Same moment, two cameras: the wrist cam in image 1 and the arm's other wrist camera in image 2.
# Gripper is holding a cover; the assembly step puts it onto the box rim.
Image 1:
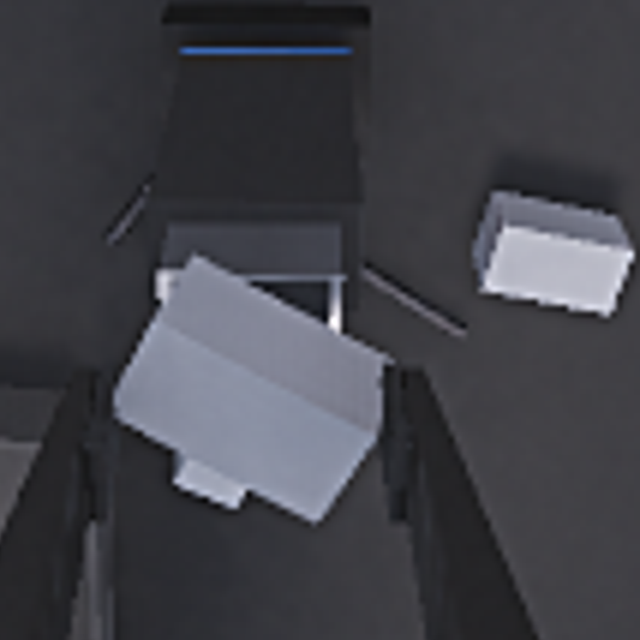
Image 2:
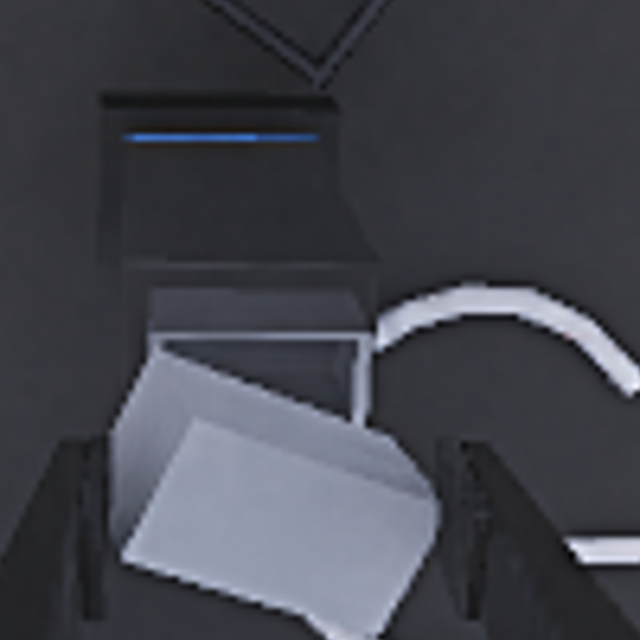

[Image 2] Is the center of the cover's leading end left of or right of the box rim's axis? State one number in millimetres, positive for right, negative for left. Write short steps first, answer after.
Leading end at (242, 456), box rim at (259, 380)
Gap along the axis ≈ 15.1 mm
Pushed straight on, it lands at (233, 400)
Its miss has a component of 30.0 px left
Scale that way ≈ 8.65 px/mm
Offset = 30.0 / 8.65 = 3.5 mm
Answer: -3.5
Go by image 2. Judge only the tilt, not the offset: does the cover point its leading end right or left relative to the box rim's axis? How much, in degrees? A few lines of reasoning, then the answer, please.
Leading end at (242, 456)
10 mm back along its center line: (269, 499)
If it were straight, that would be at (249, 499)
The difference has a component of 19.1 px right
At about 10.02 px/mm, that's 19.1 / 10.02 = 1.9 mm
Its tail end leans asin(1.9 / 10) = 11° that way, so its leading end points left
Answer: left, 11 degrees
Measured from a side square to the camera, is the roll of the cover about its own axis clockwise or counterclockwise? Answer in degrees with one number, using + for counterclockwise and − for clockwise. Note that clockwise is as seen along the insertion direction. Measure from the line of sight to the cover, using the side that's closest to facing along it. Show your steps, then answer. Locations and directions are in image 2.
Across its leading end, its midline runs from (210, 517) to (275, 393)
Square to the camera, that would run from (179, 494) to (305, 418)
So it's rolled about 35° counterclockwise
Answer: 35
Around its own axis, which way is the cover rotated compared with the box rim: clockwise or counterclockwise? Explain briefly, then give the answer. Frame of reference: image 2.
Across its leading end, its midline runs from (210, 517) to (275, 393)
Matched to the box rim, that would run from (240, 520) to (245, 389)
So it's rolled about 25° clockwise
Answer: clockwise
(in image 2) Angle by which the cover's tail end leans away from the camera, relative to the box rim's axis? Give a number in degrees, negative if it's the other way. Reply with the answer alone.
3
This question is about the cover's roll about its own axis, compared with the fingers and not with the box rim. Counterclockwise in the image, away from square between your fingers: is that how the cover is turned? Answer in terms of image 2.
No
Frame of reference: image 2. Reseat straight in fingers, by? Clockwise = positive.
-26°
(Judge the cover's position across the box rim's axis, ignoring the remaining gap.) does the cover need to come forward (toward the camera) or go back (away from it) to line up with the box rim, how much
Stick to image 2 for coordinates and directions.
forward, 1.9 mm
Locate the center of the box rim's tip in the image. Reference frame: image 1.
(250, 310)
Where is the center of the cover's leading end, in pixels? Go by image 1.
(269, 352)
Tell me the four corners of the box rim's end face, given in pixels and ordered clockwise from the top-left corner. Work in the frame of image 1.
(159, 272), (342, 275), (340, 347), (161, 344)
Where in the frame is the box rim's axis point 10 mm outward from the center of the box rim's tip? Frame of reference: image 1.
(248, 347)
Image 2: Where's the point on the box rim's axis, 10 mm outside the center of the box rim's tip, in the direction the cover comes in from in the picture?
(267, 415)
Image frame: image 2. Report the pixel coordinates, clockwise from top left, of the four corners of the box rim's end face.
(150, 332), (371, 333), (365, 426), (149, 426)
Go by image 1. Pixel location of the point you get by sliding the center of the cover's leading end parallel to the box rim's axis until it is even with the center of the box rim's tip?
(272, 295)
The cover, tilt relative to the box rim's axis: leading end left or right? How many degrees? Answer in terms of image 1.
right, 11 degrees
